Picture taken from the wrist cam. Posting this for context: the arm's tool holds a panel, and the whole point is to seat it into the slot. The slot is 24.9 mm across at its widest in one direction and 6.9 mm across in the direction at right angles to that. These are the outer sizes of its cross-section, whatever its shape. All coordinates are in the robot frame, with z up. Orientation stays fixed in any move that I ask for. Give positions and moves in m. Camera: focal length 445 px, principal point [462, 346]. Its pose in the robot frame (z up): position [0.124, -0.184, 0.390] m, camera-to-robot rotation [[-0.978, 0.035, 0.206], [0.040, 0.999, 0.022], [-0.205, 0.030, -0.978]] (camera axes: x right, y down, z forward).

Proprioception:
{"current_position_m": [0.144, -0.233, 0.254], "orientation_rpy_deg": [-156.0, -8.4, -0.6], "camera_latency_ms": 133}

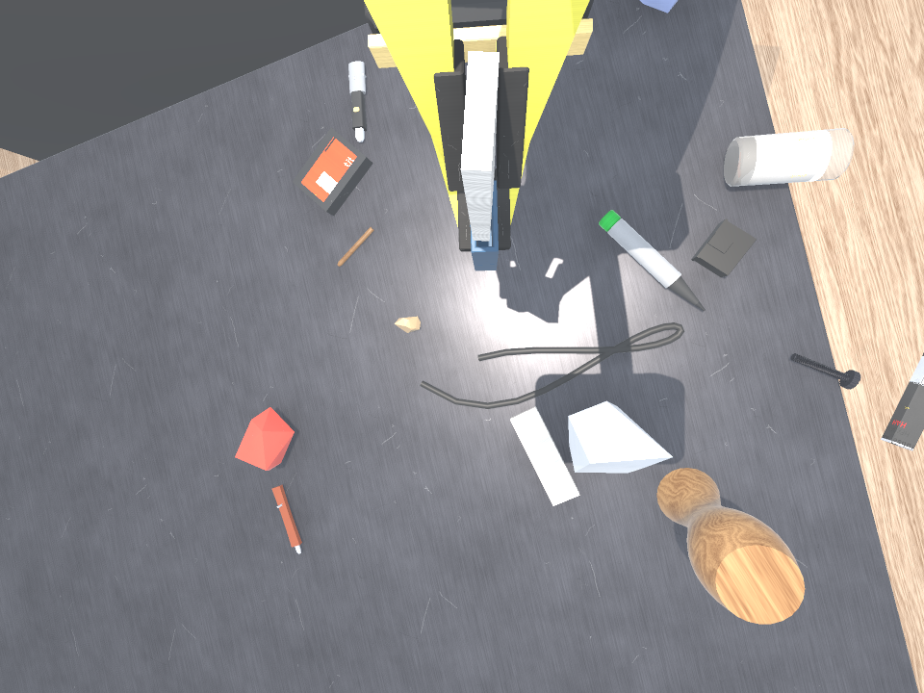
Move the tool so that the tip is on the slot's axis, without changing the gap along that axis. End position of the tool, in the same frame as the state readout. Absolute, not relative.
[0.144, -0.233, 0.254]
